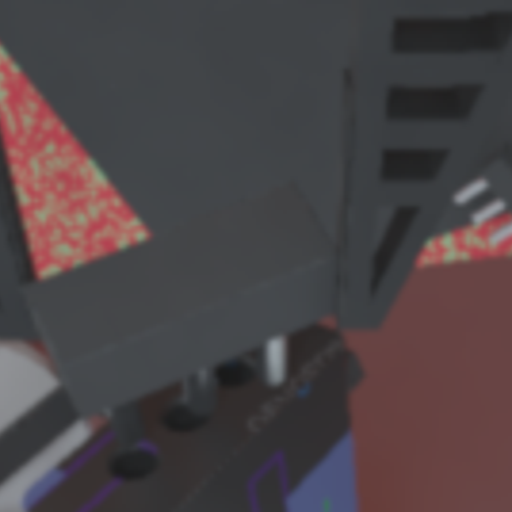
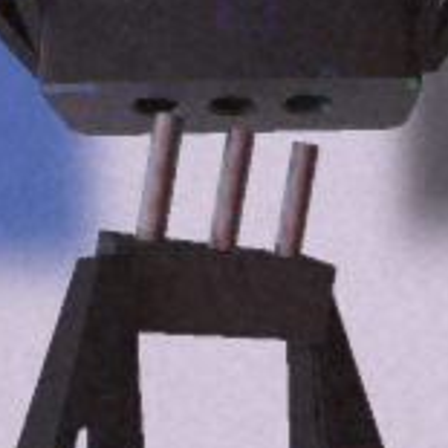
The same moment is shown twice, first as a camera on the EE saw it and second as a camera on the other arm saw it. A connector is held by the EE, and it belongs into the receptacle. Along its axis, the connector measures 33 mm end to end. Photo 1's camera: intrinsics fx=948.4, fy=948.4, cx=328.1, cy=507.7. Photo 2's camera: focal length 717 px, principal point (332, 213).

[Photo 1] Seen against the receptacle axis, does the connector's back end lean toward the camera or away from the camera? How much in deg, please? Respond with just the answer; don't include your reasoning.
Toward, 20 deg

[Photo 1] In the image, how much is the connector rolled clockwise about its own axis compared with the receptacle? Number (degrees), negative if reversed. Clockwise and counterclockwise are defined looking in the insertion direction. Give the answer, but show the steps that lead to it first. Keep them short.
Across its leading end, its midline runs from (116, 439) to (283, 366)
Matched to the receptacle, that would run from (143, 468) to (256, 339)
So it's rolled about 27° clockwise
So: 27

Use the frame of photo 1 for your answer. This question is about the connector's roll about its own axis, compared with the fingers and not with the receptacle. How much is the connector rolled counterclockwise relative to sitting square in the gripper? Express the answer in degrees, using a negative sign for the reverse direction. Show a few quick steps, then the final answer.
Across its leading end, its midline runs from (116, 439) to (283, 366)
Square in the fingers, that would run from (109, 405) to (293, 398)
So it's rolled about 24° counterclockwise
So: 24

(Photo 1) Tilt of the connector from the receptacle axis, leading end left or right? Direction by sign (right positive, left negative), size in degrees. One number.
-2

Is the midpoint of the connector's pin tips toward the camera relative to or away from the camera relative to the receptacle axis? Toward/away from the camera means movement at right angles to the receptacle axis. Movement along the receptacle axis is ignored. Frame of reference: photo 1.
Toward

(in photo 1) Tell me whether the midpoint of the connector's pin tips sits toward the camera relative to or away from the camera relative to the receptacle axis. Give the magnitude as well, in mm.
Toward, 1.5 mm

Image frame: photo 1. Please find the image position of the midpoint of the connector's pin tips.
(202, 402)

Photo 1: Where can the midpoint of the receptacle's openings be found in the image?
(185, 413)

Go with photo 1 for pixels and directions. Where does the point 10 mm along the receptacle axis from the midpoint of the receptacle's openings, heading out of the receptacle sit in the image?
(173, 364)

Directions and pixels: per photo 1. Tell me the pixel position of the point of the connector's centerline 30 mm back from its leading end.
(185, 283)

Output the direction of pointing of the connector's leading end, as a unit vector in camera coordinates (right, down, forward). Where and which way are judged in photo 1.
[-0.05, 0.39, 0.92]

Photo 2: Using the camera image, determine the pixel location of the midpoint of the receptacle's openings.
(232, 106)

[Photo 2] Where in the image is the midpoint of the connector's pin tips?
(241, 130)

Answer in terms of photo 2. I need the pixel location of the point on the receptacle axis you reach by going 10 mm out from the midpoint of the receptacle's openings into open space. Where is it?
(233, 166)

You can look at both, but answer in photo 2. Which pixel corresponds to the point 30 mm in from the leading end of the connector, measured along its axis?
(211, 310)

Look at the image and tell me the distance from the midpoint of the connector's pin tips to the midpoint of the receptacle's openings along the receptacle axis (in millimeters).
2.9 mm

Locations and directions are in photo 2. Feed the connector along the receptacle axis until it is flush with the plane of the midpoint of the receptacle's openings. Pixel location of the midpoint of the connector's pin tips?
(241, 113)

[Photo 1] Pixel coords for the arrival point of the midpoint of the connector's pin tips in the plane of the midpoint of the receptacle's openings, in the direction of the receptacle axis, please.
(205, 416)

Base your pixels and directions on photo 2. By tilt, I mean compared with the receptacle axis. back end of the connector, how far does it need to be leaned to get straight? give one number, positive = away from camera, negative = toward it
-17°

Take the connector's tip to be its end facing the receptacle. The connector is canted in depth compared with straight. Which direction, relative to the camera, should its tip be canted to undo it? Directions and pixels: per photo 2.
Away from the camera
